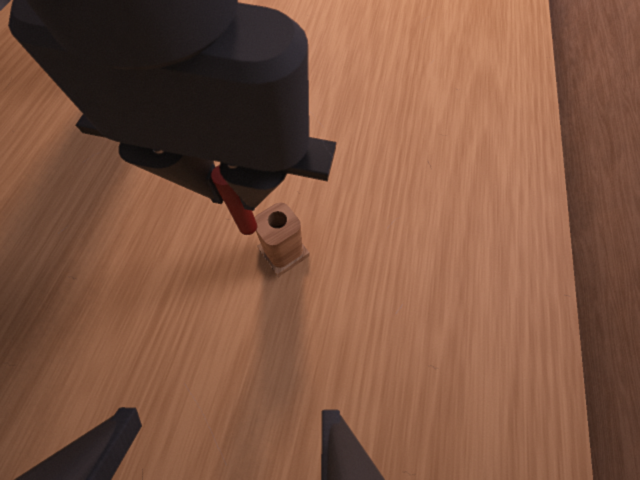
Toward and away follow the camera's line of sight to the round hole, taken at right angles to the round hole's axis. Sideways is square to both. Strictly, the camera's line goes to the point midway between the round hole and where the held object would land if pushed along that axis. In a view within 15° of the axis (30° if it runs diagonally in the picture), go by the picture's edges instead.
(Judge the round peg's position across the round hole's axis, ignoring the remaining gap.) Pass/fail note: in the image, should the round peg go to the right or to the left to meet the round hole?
To the right
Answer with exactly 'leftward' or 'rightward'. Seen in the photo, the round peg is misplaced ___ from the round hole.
leftward
